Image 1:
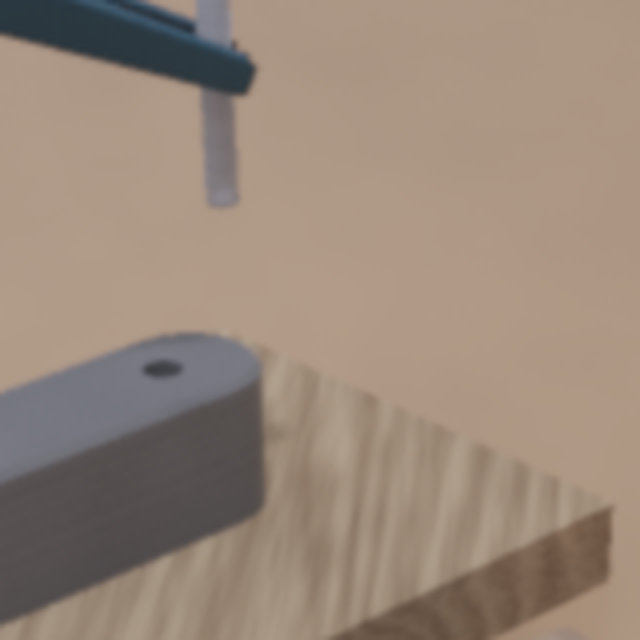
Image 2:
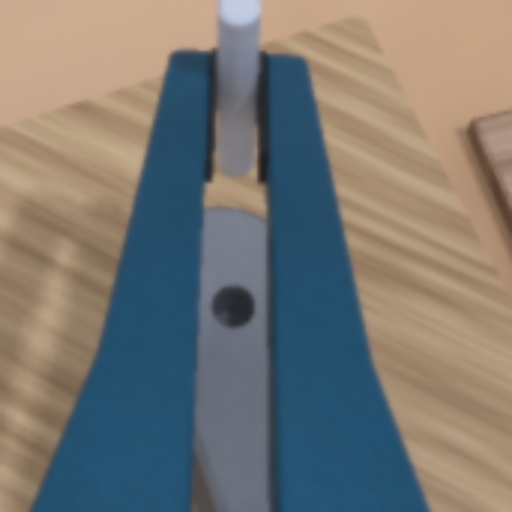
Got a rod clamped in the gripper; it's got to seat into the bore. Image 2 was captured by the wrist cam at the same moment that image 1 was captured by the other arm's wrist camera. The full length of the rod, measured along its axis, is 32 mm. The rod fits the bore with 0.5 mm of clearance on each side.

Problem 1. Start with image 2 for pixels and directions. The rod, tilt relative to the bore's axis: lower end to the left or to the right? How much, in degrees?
Right, 2.3 deg
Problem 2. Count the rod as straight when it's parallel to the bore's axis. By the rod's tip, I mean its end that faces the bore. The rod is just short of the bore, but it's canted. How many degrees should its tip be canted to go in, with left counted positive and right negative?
+2.3°
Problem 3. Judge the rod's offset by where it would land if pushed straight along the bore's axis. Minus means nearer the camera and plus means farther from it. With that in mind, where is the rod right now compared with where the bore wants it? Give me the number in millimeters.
+9 mm
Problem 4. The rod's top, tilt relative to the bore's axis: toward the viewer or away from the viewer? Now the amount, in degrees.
Toward, 0.1 deg
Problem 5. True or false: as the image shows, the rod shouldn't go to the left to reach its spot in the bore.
True
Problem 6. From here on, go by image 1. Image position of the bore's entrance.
[163, 369]
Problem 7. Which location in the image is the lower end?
[222, 204]
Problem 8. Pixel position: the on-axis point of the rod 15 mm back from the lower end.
[216, 77]
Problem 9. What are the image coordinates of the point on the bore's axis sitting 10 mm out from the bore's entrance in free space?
[158, 292]
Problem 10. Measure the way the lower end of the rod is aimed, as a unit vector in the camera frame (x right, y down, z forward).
[0.02, 0.83, 0.56]
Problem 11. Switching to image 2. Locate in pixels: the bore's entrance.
[233, 306]
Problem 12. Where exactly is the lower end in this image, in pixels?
[236, 162]
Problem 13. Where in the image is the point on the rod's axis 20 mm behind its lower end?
[237, 68]
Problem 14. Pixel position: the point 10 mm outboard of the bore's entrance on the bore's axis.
[237, 273]
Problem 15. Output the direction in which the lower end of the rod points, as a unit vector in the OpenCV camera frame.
[-0.01, 0.60, 0.80]
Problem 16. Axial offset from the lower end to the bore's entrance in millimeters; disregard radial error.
19 mm
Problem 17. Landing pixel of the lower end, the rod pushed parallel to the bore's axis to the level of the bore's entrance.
[228, 235]
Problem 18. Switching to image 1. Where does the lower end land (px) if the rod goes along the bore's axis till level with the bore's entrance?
[228, 355]
